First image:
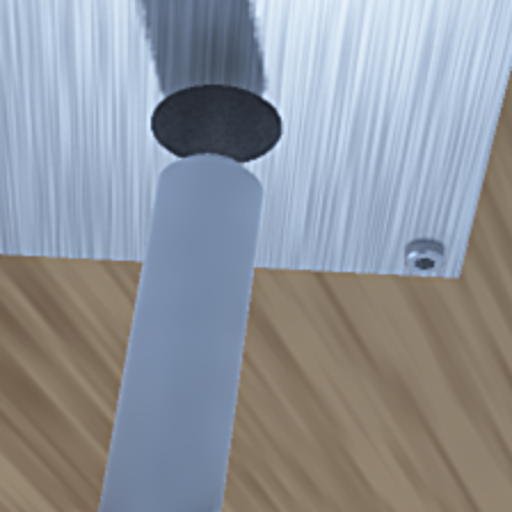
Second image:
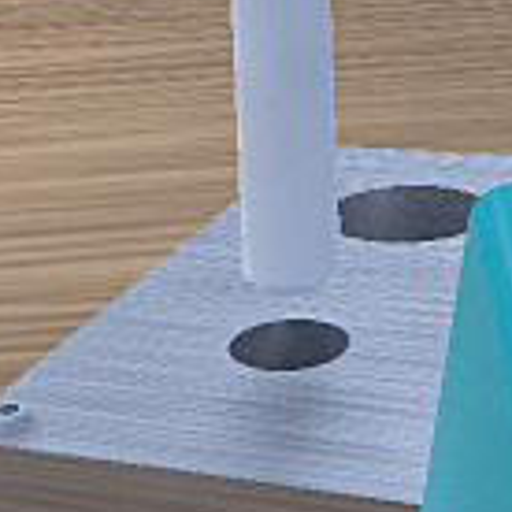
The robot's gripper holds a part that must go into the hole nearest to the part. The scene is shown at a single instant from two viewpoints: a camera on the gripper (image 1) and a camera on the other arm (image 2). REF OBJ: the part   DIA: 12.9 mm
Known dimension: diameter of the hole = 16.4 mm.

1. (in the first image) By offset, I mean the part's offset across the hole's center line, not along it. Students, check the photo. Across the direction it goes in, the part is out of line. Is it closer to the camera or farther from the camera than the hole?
Closer
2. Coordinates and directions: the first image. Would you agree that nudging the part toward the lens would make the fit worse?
Yes
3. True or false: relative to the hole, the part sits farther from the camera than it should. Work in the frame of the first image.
False
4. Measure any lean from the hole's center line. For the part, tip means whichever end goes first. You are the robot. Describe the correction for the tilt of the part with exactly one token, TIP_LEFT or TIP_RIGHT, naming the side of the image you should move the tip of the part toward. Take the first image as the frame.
TIP_LEFT
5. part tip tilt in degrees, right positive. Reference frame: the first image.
4
